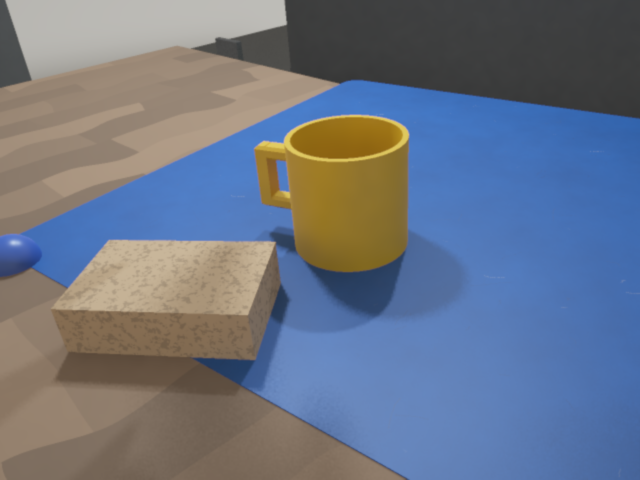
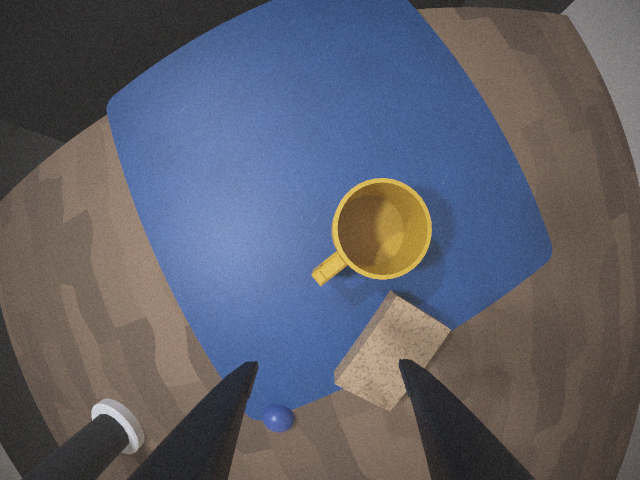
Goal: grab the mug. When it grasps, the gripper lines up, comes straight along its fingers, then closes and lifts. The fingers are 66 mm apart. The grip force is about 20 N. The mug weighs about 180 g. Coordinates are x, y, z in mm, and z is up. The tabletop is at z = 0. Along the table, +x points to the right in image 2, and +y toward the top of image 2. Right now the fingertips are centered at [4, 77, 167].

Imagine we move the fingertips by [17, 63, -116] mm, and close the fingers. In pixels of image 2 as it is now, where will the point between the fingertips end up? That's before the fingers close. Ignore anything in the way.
[348, 232]

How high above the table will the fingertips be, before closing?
51 mm

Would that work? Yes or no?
Yes

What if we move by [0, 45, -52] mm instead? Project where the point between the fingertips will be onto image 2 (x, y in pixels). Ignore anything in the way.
[328, 260]

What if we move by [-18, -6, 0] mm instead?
[291, 376]

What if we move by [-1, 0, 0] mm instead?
[326, 365]

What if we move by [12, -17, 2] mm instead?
[353, 398]

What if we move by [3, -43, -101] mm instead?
[330, 360]

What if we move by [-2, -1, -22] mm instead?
[324, 349]
